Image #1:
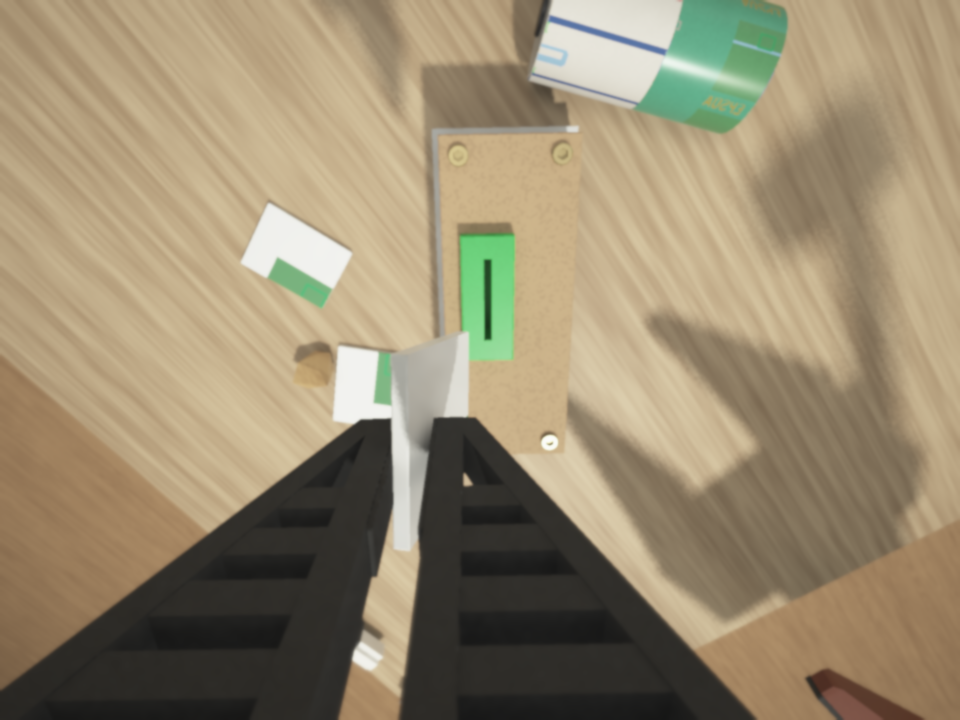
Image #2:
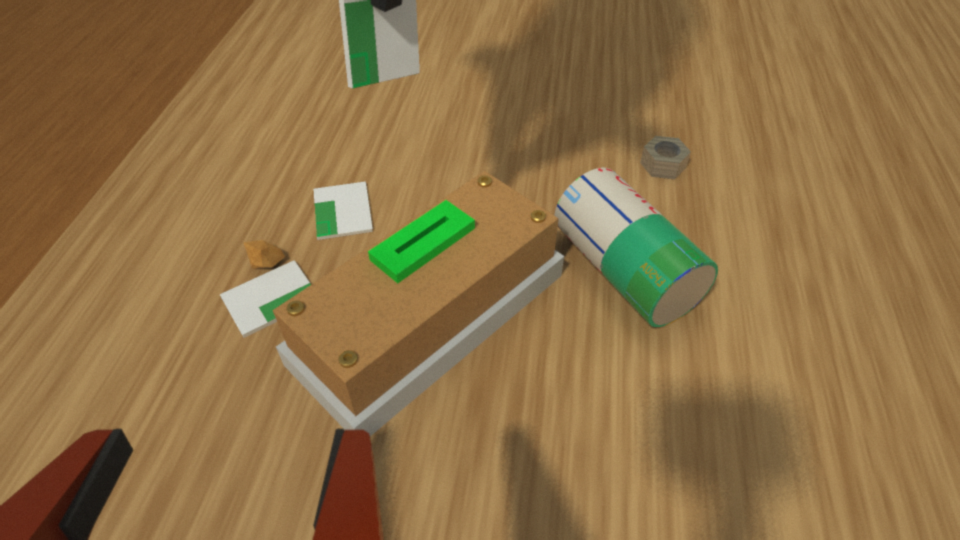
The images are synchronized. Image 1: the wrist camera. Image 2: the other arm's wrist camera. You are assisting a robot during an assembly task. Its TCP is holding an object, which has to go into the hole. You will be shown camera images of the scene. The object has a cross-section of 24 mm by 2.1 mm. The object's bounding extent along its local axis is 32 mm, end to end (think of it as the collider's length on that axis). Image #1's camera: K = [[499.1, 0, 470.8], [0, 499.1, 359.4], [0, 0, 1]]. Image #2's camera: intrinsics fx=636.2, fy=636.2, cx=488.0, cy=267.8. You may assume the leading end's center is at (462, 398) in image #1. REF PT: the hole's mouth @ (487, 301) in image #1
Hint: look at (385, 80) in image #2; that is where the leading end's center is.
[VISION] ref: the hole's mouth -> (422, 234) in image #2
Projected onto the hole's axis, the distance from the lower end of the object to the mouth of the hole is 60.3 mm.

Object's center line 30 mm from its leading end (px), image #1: (405, 450)
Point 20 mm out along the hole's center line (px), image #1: (490, 320)
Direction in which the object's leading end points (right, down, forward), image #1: [0.22, -0.14, 0.97]
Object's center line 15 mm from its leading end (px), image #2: (381, 25)
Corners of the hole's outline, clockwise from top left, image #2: (393, 250), (445, 215), (449, 218), (398, 254)
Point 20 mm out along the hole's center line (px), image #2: (418, 192)
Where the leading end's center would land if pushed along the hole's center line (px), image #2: (404, 228)
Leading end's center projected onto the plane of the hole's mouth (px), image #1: (465, 310)
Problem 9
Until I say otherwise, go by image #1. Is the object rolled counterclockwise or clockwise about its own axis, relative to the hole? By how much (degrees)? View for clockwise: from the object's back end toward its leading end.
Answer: 0°
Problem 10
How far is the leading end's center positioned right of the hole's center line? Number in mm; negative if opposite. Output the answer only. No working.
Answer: -6.6
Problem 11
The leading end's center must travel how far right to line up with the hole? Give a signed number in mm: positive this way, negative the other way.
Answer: +6.6
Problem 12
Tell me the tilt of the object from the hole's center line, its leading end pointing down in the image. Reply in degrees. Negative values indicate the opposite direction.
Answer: +12
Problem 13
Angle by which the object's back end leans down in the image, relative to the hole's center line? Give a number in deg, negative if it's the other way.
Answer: -12
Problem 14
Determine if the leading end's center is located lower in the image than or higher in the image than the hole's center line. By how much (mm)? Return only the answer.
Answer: Lower, 2.7 mm
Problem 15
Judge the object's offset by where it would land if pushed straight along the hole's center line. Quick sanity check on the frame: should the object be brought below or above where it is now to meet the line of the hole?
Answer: Above
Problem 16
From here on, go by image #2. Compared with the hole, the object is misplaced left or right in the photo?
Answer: Left
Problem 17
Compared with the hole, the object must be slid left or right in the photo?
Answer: Right
